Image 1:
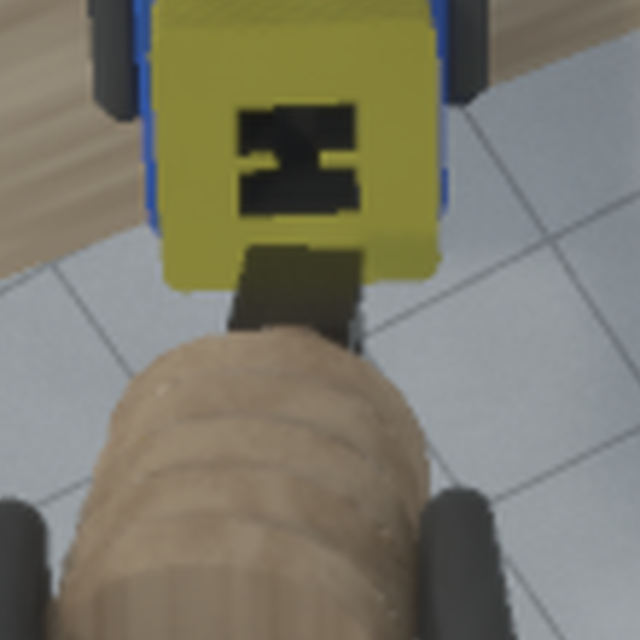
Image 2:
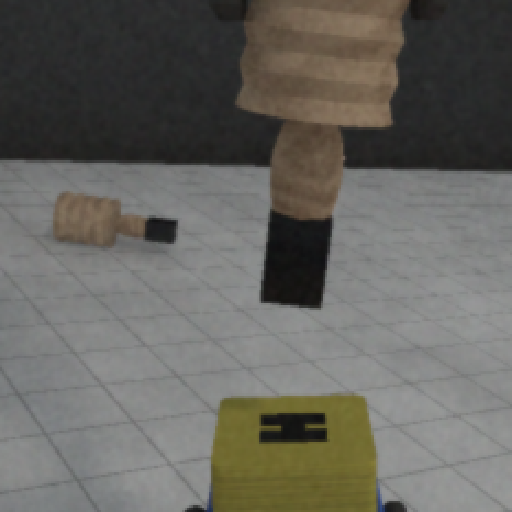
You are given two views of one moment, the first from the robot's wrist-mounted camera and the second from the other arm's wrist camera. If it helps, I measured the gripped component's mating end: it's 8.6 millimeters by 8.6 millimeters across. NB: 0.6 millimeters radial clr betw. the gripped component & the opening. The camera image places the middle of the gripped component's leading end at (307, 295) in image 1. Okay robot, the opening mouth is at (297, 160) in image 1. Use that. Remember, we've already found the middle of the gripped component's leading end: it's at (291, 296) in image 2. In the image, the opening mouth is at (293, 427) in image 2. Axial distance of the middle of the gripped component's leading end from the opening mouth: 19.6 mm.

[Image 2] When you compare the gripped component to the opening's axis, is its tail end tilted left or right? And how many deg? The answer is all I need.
8° right
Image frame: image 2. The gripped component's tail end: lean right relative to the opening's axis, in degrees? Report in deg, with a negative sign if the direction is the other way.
8
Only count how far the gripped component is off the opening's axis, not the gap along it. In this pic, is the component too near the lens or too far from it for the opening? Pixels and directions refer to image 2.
Too far
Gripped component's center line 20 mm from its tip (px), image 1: (277, 439)
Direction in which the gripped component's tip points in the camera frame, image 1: [0.08, -0.34, 0.94]
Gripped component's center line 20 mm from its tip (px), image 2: (308, 157)
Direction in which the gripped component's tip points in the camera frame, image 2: [-0.13, 0.94, 0.30]
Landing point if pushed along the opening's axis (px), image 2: (293, 422)
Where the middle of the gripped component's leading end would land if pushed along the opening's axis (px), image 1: (298, 180)
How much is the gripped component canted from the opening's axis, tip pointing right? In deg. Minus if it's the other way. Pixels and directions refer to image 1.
8
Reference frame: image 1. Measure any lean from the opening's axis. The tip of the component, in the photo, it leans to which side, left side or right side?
right
